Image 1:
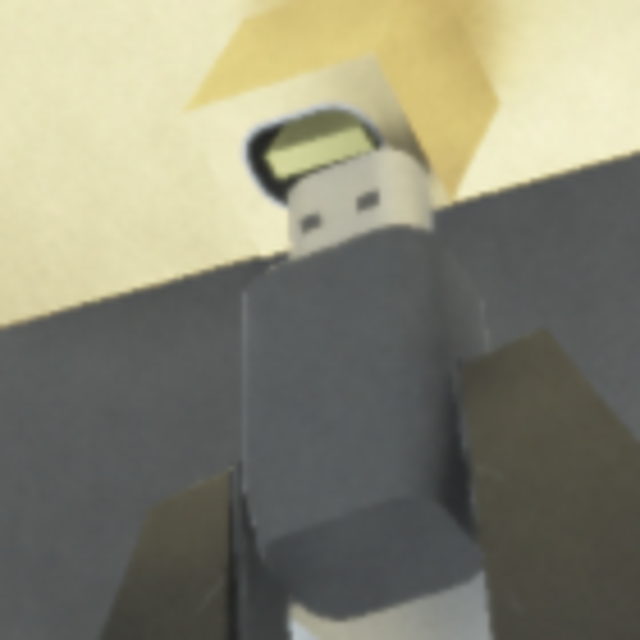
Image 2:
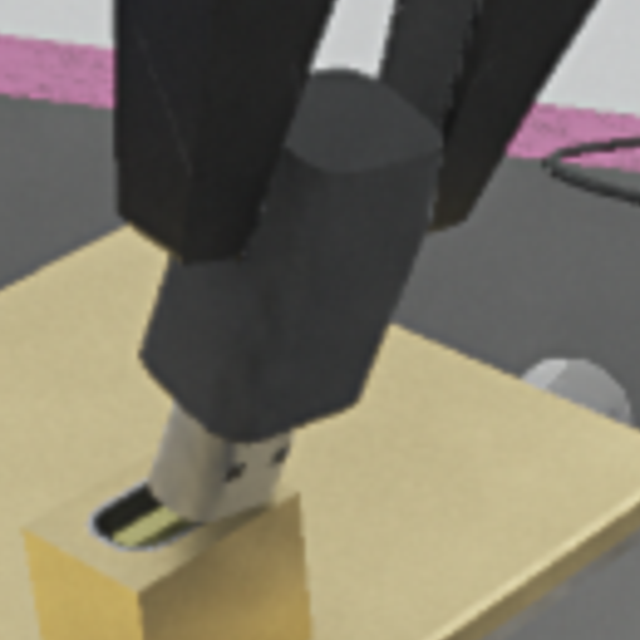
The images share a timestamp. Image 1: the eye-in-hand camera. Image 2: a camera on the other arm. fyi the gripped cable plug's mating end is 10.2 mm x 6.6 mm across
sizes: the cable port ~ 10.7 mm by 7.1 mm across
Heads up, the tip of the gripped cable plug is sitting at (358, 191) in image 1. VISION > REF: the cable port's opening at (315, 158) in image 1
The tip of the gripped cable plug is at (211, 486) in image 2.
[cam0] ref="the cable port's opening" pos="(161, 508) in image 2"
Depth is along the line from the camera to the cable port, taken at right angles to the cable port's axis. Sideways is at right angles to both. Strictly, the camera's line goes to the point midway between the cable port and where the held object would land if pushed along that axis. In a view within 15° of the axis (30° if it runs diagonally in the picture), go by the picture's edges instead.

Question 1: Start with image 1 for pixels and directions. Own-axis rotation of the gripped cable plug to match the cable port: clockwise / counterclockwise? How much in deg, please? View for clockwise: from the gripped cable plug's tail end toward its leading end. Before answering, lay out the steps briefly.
Across its leading end, its midline runs from (296, 215) to (422, 166)
Matched to the cable port, that would run from (297, 216) to (421, 165)
So it's rolled about 2° clockwise
Answer: counterclockwise, 2 degrees

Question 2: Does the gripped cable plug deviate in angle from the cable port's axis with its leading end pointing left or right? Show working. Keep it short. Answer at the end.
Leading end at (358, 191)
30 mm back along its center line: (371, 520)
If it were straight, that would be at (221, 444)
The difference has a component of 169.5 px right
At about 15.5 px/mm, that's 169.5 / 15.5 = 10.9 mm
Its tail end leans asin(10.9 / 30) = 21° that way, so its leading end points left
Answer: left

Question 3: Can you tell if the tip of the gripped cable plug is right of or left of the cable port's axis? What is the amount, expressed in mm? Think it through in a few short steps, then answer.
Leading end at (358, 191), cable port at (315, 158)
Gap along the axis ≈ 1.7 mm
Pushed straight in, it lands at (365, 178)
Its miss has a component of 53.5 px right
Scale that way ≈ 13.8 px/mm
Offset = 53.5 / 13.8 = 3.9 mm
Answer: right, 3.9 mm

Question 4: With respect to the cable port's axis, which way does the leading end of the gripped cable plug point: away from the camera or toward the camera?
toward
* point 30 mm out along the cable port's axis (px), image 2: (114, 148)
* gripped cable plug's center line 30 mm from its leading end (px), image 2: (328, 158)
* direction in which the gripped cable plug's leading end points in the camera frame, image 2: [-0.31, 0.74, 0.60]
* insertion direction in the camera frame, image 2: [0.06, 0.83, 0.56]
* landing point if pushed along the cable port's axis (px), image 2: (213, 504)
